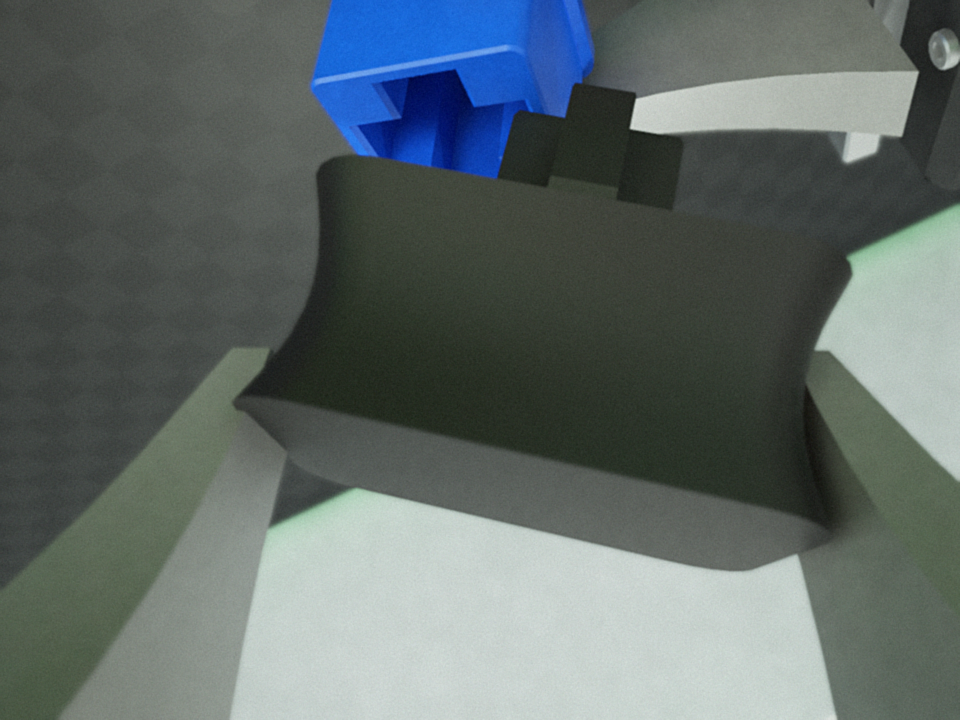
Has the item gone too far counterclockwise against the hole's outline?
No

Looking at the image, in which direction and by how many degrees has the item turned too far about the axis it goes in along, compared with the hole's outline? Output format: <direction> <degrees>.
clockwise 17

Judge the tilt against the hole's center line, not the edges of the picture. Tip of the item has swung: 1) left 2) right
2

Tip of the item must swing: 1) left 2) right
1

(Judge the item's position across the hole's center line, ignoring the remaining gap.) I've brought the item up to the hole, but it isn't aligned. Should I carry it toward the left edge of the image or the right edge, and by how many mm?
The left edge, 17.5 mm

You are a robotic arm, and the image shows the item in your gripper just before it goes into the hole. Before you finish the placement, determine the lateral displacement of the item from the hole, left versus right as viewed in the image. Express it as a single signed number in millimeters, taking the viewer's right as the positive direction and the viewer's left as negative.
+17.5 mm

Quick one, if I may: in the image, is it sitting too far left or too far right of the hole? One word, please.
right

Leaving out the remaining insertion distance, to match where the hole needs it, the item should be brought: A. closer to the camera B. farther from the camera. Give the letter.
B

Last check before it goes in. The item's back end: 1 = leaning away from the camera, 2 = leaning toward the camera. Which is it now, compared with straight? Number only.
1

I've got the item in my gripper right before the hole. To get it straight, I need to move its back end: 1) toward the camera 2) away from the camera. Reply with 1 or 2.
1

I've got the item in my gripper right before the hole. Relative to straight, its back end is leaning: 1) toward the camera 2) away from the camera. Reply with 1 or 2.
2
